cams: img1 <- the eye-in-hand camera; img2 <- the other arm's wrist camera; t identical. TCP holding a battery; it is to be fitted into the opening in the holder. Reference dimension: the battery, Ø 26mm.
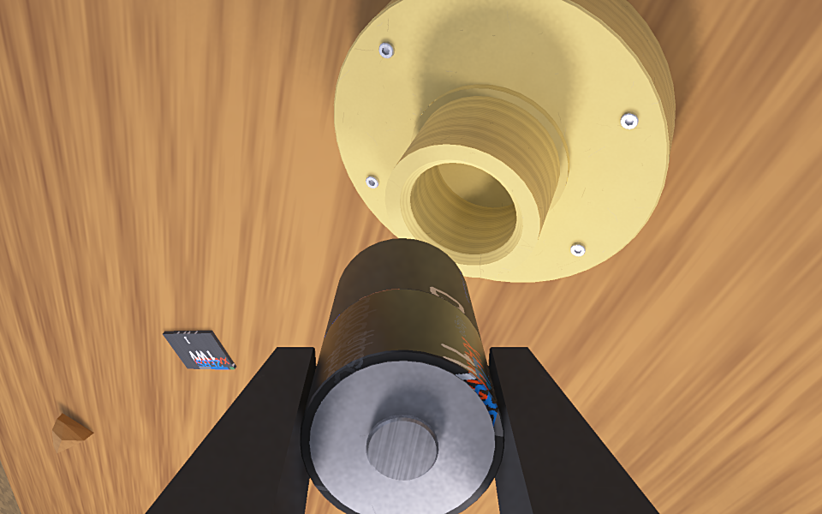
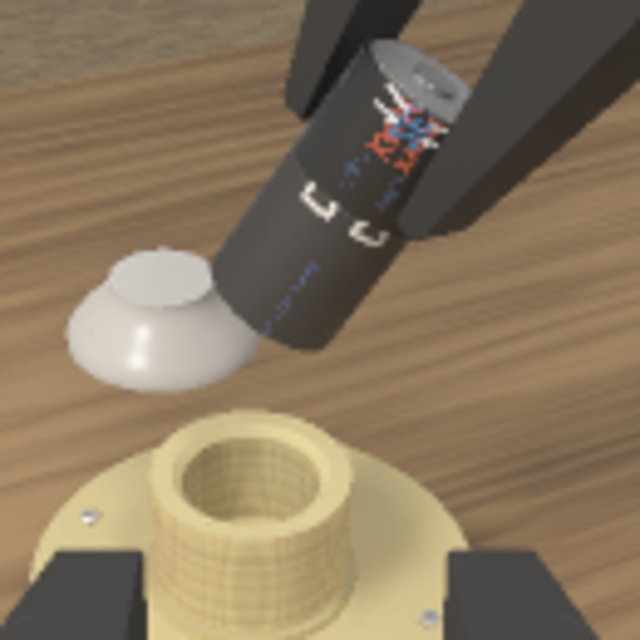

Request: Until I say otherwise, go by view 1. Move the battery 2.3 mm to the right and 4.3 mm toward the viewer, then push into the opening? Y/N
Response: No. That move goes the wrong way. Swing the battery's rear end 10.2 deg to the left and 29.5 deg away from the viewer, pivoting on its tip. Move the battery 2.3 mm to the right and 4.3 mm away from the viewer. Then slide it straight in.
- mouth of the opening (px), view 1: (459, 215)
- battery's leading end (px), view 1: (402, 301)
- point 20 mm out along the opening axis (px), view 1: (432, 268)
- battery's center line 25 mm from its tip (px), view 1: (402, 357)
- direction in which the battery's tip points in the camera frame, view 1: [0.00, -0.30, 0.95]
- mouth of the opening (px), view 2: (251, 472)
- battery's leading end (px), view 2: (271, 301)
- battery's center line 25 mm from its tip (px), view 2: (348, 197)
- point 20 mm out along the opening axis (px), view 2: (252, 387)
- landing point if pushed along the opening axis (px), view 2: (268, 459)
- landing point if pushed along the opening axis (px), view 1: (457, 198)

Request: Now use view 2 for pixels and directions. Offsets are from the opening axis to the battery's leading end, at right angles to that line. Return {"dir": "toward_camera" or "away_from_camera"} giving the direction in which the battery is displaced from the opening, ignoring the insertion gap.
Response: {"dir": "away_from_camera"}
